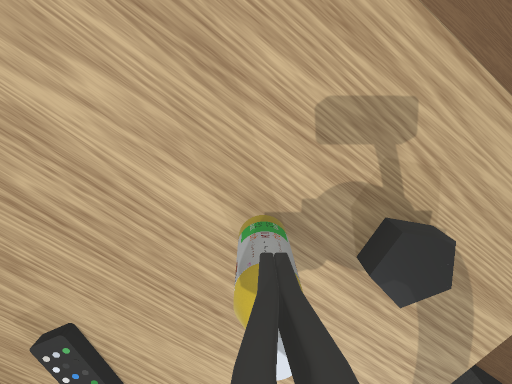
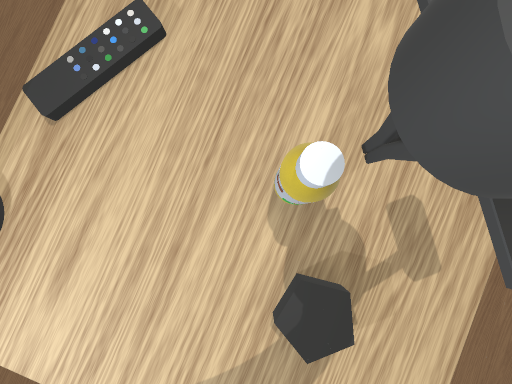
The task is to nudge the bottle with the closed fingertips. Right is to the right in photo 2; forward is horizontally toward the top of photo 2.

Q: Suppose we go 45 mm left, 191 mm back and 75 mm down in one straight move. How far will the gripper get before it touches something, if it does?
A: All the way
